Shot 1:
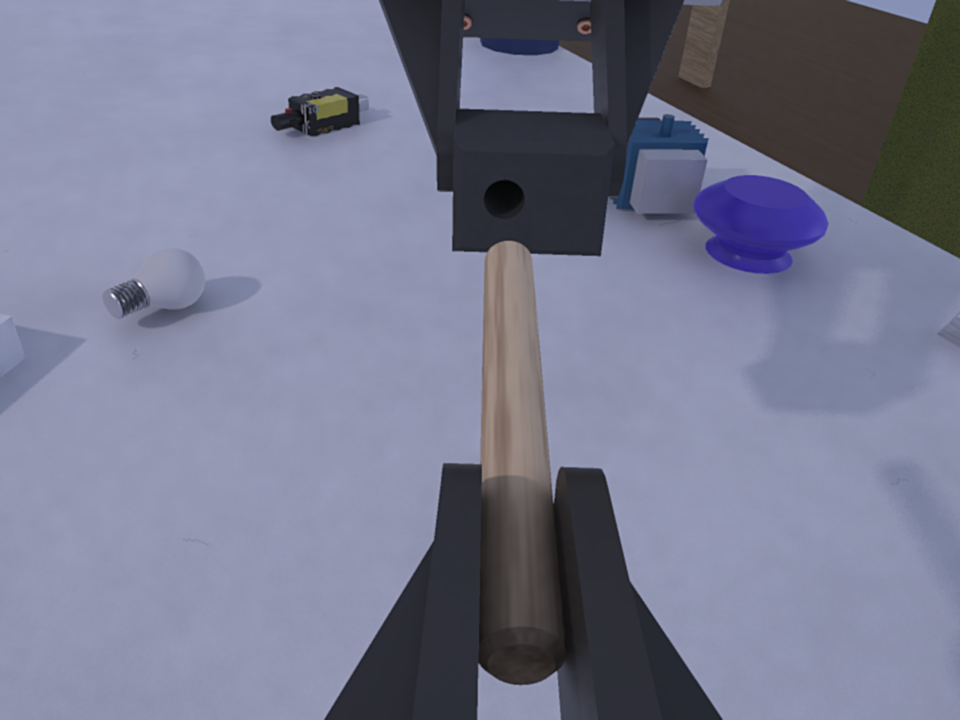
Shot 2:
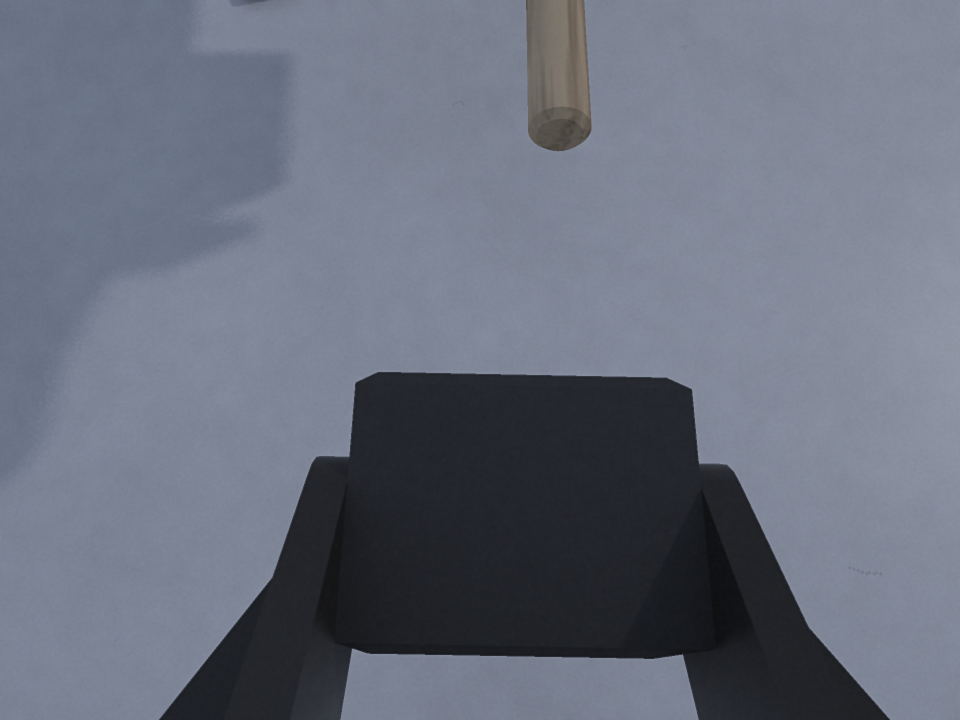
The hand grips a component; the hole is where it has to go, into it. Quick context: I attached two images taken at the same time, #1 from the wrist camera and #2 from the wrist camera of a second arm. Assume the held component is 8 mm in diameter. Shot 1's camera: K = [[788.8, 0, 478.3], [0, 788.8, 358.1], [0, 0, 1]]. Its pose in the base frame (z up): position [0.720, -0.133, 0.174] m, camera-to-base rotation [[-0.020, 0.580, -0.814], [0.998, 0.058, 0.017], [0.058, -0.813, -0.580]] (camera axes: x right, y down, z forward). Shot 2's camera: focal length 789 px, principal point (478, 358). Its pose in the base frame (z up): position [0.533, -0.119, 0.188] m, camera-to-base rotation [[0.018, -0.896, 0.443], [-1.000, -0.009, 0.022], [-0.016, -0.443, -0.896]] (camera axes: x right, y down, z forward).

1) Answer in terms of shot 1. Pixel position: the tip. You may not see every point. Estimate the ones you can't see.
(508, 259)
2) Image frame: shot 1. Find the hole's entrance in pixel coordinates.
(504, 199)
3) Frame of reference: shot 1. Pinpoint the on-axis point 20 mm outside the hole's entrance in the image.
(505, 237)
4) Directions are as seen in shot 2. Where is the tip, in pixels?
(559, 135)
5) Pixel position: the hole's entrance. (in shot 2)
(566, 408)
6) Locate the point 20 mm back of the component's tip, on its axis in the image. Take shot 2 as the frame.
(555, 20)
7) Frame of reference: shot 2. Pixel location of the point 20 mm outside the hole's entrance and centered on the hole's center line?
(561, 251)
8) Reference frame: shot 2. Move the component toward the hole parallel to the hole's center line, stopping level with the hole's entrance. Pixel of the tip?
(567, 400)
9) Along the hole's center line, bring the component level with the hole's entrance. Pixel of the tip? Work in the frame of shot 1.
(505, 188)
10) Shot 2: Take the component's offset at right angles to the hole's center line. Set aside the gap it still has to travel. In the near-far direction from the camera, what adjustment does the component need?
Move it farther from the camera.
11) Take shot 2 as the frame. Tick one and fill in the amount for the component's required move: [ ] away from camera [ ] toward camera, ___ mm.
Away from camera, 2.5 mm
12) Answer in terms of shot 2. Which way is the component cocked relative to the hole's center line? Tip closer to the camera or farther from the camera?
closer
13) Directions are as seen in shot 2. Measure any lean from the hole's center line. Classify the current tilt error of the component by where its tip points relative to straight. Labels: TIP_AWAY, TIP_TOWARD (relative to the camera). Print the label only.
TIP_TOWARD
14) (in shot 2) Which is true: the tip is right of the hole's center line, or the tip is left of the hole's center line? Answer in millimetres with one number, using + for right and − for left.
0.2
